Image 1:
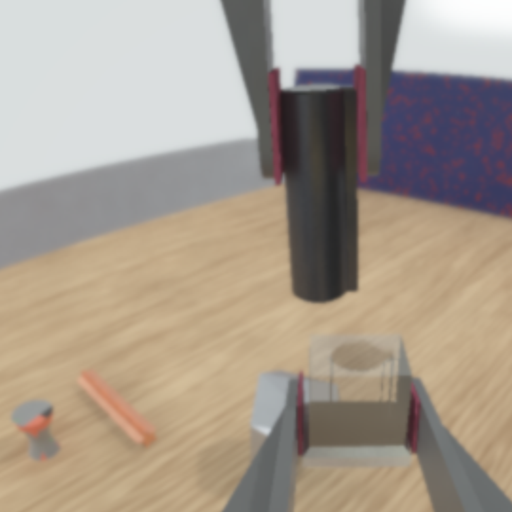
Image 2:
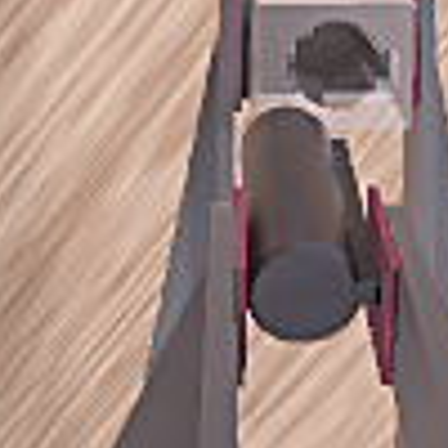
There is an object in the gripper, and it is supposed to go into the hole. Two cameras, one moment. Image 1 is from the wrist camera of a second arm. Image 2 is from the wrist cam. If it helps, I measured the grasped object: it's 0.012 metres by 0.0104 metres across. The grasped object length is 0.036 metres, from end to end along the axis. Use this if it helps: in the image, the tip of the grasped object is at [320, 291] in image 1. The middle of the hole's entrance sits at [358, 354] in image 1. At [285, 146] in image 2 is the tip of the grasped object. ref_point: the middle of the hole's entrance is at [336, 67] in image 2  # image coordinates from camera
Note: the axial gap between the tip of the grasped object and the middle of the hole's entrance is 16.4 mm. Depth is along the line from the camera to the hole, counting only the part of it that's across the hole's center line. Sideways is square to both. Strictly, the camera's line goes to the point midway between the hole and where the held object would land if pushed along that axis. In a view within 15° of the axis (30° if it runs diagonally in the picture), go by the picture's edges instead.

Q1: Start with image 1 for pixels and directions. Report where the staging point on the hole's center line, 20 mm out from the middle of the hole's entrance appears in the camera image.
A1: [361, 262]

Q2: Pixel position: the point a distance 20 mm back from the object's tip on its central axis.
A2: [315, 184]

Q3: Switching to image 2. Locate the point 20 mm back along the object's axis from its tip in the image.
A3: [294, 220]

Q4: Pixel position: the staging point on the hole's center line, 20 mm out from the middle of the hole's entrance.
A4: [358, 111]

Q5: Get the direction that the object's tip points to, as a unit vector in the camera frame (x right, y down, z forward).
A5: [0.01, -0.23, 0.97]

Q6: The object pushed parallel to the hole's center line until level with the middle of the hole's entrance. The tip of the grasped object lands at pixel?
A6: [274, 107]

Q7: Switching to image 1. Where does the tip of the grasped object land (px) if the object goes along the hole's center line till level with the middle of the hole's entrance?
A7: [319, 367]

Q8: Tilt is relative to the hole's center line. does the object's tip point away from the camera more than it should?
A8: yes

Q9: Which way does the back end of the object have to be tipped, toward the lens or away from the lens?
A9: Away from the lens

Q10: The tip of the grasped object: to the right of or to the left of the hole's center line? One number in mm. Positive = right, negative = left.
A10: -7.5

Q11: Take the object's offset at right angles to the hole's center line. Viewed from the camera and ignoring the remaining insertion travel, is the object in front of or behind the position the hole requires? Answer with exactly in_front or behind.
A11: in_front

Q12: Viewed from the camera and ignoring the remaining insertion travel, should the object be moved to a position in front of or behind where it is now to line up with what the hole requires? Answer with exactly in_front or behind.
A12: behind

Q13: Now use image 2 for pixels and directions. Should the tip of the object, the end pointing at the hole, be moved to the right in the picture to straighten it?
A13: No
